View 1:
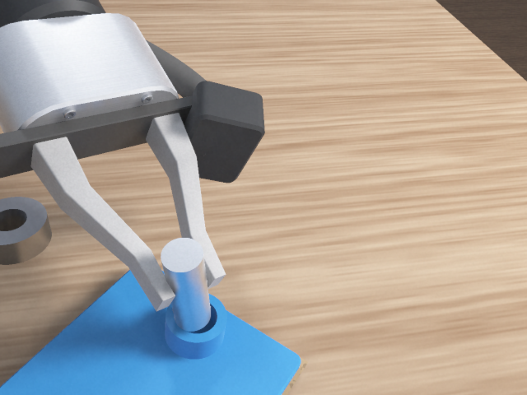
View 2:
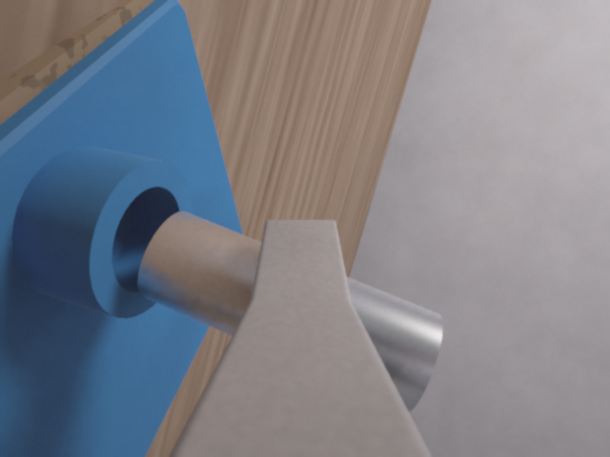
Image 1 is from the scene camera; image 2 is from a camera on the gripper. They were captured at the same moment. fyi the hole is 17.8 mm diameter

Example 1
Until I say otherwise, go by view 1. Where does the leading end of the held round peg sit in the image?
(192, 314)

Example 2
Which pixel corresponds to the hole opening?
(196, 315)

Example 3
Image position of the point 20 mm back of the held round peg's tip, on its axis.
(188, 289)

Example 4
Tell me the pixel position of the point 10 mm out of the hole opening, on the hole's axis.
(198, 302)

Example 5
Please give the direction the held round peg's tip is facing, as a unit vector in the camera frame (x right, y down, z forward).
[-0.01, 0.65, 0.76]

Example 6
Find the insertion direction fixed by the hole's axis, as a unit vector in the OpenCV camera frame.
[-0.15, 0.72, 0.68]

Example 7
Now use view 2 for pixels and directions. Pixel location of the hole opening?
(150, 239)

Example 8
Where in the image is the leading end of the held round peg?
(167, 254)

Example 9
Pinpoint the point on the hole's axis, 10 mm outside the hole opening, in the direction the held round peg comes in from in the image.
(204, 253)

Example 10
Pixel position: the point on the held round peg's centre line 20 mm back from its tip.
(277, 300)

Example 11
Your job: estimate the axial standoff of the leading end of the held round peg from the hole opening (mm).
2.8

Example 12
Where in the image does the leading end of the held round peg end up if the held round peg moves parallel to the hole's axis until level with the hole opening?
(152, 250)

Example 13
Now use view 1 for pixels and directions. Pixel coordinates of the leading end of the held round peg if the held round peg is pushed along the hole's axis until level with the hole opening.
(192, 318)

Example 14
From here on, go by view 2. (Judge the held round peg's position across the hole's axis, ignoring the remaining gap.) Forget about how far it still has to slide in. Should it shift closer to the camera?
Yes

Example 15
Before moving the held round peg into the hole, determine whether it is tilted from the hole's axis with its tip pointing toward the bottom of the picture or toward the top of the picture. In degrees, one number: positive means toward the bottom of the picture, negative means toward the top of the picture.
-7.8

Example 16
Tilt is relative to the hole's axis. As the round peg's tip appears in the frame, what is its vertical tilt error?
Tip tilted up

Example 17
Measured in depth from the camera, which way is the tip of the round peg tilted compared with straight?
Toward the camera

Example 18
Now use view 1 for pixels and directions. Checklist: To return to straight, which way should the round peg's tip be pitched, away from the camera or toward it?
The tip should be pitched 6.0° toward the camera.

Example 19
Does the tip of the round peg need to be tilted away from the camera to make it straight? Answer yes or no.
no
